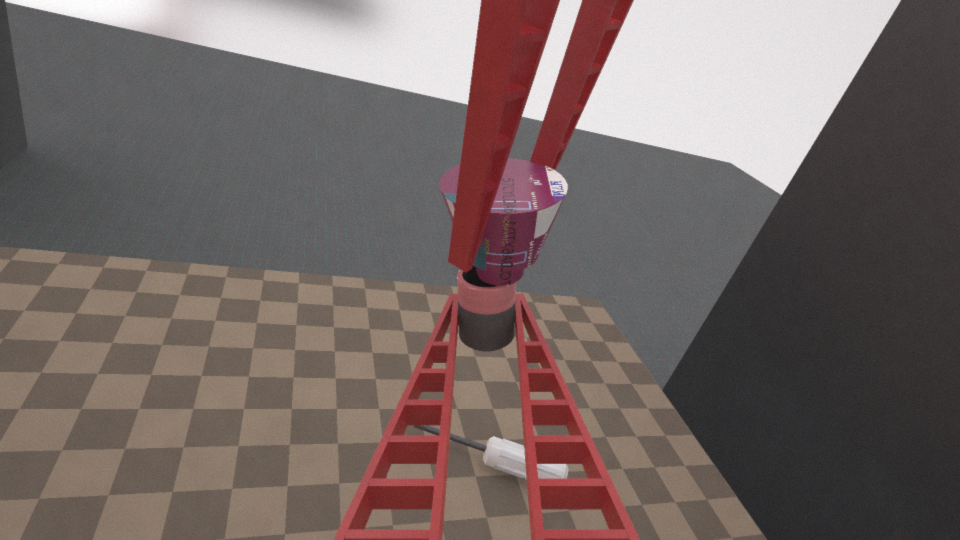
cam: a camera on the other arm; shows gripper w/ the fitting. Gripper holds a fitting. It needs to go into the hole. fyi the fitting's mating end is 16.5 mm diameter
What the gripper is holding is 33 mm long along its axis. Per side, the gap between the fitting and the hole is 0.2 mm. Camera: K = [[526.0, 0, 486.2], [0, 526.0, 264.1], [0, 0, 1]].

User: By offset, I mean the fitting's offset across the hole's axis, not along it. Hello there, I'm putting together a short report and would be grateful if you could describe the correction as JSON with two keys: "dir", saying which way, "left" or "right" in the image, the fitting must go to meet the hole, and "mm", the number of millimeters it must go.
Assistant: {"dir": "left", "mm": 4.6}
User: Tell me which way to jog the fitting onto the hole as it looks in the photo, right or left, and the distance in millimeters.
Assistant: Left, 4.6 millimeters
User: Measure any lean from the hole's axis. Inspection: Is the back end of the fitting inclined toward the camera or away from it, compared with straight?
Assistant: The back end is inclined 4° toward the camera.
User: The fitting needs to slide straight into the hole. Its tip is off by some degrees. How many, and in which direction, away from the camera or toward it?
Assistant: 4 degrees, away from the camera.
